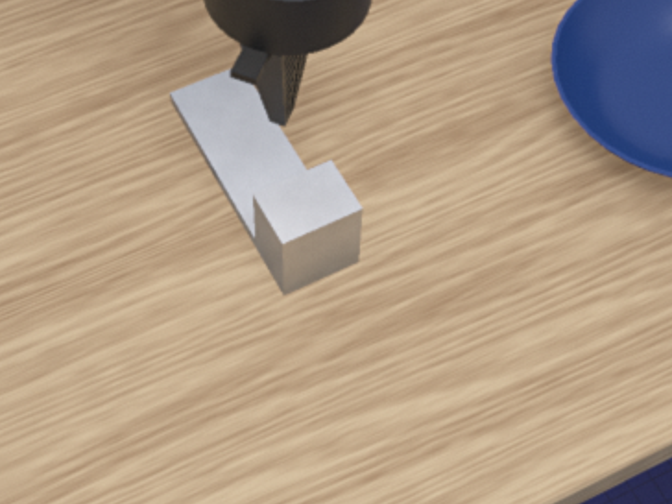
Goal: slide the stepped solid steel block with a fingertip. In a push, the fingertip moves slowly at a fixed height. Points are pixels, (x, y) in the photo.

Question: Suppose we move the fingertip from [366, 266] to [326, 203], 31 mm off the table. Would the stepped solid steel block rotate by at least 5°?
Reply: Yes.
